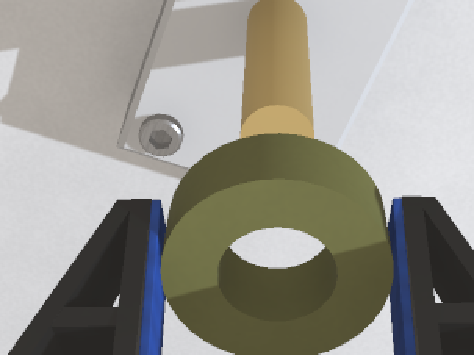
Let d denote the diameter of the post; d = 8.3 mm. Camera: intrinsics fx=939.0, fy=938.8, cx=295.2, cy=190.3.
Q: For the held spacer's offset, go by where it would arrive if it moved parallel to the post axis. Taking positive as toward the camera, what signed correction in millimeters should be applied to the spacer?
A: -3.8 mm

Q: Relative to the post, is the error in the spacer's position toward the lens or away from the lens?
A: Toward the lens
